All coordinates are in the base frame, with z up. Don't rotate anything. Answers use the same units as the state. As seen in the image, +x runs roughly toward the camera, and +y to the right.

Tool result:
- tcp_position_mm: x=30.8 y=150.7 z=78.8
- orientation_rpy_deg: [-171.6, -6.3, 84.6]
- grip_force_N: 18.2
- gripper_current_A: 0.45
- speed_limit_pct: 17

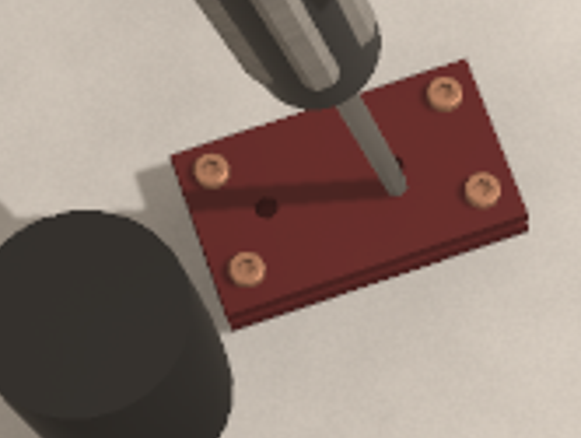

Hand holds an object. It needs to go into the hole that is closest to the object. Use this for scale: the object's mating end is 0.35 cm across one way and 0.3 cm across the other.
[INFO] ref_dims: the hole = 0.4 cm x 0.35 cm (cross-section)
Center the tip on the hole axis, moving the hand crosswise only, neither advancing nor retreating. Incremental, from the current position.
x=-3.7 y=-0.8 z=0.0
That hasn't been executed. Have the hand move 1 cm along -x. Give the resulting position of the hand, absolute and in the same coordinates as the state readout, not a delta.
x=20.8 y=150.7 z=78.8
